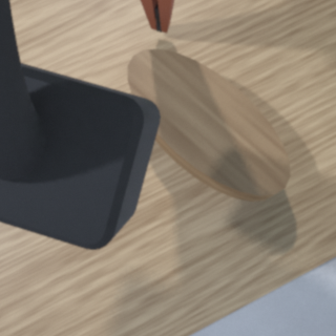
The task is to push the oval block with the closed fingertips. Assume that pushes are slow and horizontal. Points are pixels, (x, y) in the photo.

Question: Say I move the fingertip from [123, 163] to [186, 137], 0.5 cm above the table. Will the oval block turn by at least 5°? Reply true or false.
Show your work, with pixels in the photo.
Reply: In the photo, it goes mostly right.
The center of mass is at [205, 126].
The push's line passes through the center of mass.
Pushing right, through the center of mass, slides it with almost no turn.
Answer: false
